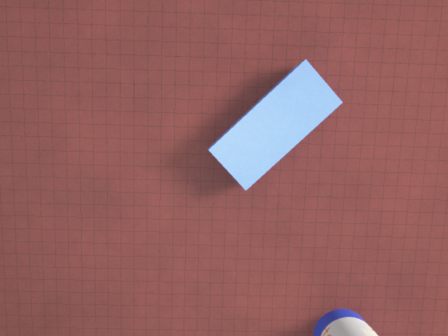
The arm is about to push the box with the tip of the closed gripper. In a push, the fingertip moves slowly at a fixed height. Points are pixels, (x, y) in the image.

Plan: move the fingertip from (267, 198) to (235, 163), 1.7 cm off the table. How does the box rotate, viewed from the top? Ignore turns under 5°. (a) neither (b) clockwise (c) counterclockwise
b
